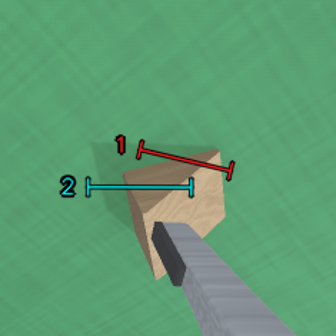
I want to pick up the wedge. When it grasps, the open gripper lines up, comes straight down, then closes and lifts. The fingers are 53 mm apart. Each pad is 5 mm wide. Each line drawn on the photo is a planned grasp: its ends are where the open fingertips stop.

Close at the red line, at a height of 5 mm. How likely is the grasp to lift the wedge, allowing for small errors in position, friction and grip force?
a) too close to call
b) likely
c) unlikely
c
